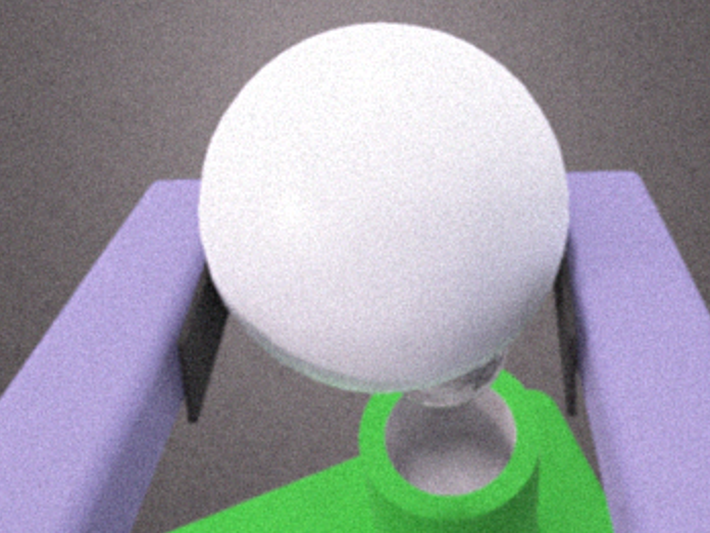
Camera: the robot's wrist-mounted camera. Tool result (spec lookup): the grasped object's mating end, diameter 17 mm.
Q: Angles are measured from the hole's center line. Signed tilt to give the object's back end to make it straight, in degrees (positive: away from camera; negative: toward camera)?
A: +9°

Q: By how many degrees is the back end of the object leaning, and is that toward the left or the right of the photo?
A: 8°, toward the left.

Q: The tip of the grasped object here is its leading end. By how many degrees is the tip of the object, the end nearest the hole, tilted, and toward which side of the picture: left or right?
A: 8° to the right

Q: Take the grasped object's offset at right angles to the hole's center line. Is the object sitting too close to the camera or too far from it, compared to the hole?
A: Too far

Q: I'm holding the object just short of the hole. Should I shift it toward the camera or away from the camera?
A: I should shift it toward the camera.

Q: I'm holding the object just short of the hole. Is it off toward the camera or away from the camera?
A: It's off away from the camera.
